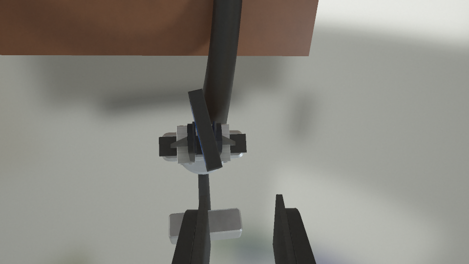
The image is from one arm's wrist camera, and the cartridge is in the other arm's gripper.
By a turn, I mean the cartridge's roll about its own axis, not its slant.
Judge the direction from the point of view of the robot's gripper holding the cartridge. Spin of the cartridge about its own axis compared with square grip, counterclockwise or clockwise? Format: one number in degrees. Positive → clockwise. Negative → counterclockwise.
12
